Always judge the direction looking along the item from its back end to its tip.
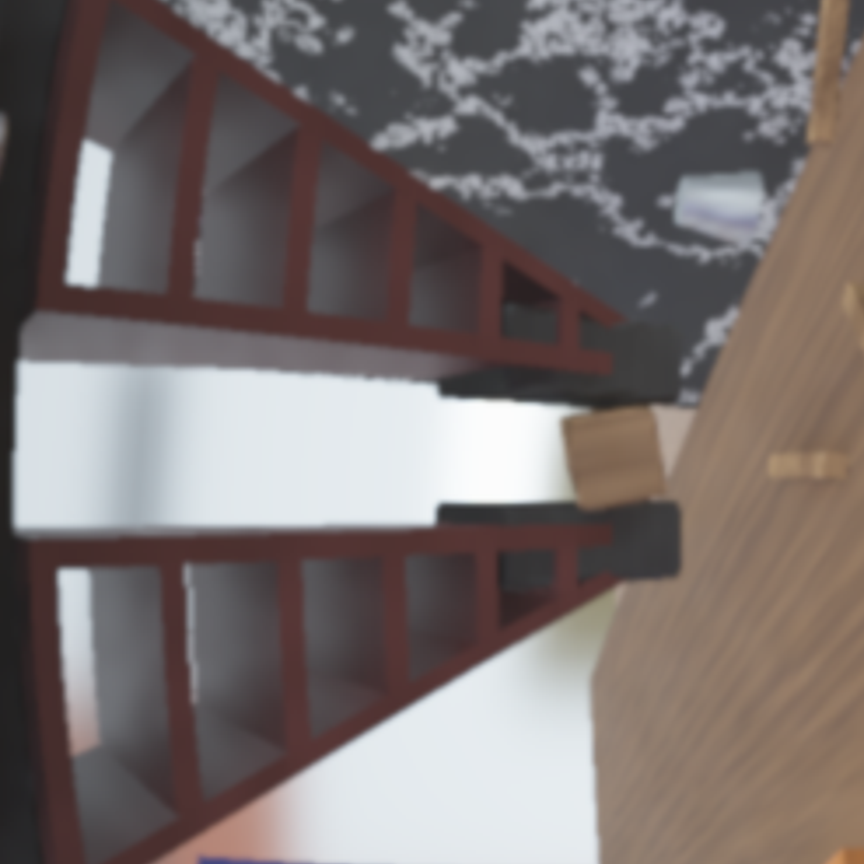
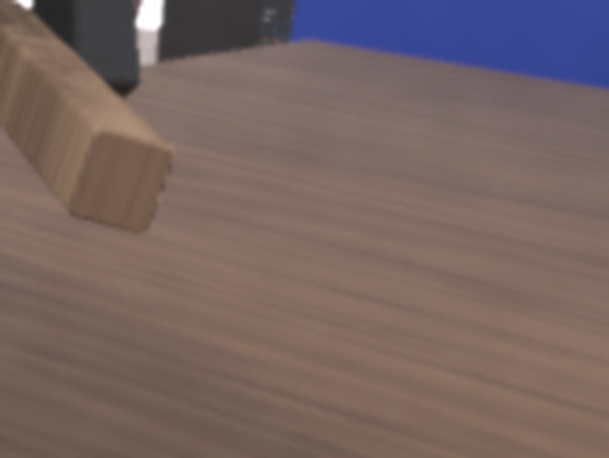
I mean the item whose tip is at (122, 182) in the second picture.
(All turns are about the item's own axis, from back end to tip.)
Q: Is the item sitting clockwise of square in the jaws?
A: No
